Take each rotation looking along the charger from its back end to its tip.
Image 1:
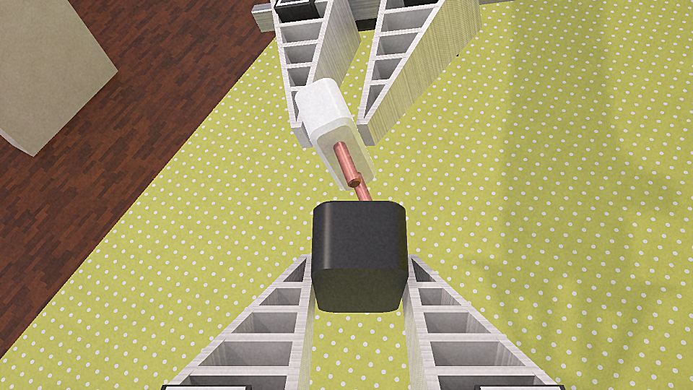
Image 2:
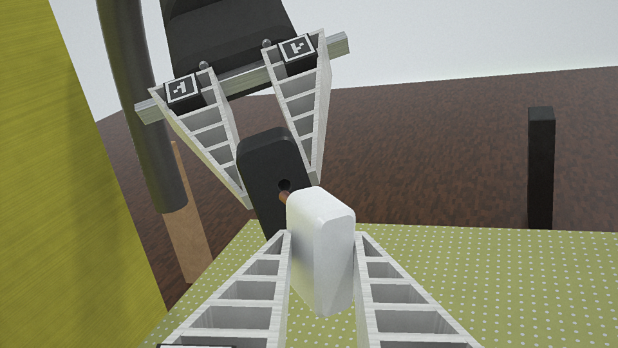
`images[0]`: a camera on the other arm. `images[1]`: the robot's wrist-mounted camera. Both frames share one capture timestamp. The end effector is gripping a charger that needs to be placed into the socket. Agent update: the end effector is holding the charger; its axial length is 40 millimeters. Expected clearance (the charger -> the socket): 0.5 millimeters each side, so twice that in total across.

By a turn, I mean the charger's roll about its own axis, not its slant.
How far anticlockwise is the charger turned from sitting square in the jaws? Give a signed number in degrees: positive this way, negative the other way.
2.1
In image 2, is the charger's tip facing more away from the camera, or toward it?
away
